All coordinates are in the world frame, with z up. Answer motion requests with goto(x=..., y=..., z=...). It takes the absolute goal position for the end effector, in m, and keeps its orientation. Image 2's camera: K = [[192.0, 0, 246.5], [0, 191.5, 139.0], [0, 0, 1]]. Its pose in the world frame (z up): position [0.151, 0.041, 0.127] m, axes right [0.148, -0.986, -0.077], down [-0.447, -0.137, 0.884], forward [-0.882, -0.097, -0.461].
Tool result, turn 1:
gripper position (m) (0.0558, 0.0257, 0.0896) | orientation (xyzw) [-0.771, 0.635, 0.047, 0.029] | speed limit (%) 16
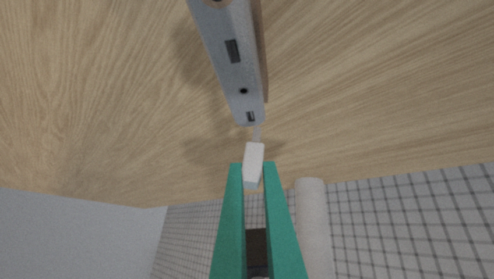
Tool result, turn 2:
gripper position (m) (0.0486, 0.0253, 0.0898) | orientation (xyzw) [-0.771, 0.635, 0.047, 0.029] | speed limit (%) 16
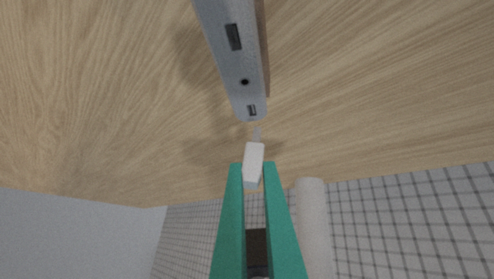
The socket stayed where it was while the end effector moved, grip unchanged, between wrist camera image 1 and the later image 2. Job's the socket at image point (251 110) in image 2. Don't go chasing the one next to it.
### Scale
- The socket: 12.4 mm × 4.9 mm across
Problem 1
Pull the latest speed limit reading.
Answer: 16%
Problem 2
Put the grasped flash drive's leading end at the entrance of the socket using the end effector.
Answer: goto(x=0.0446, y=0.0295, z=0.0708)
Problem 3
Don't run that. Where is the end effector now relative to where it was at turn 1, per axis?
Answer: (-0.0072, -0.0004, 0.0002)
